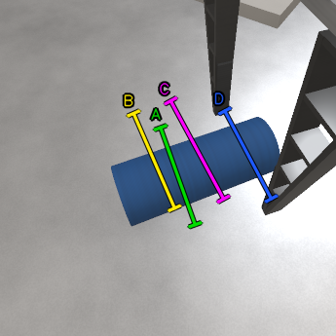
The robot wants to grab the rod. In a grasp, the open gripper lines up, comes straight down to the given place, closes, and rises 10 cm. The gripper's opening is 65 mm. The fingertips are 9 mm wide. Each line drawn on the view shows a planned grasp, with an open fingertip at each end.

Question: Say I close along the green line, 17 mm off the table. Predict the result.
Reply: It's held firmly, and lifts cleanly.
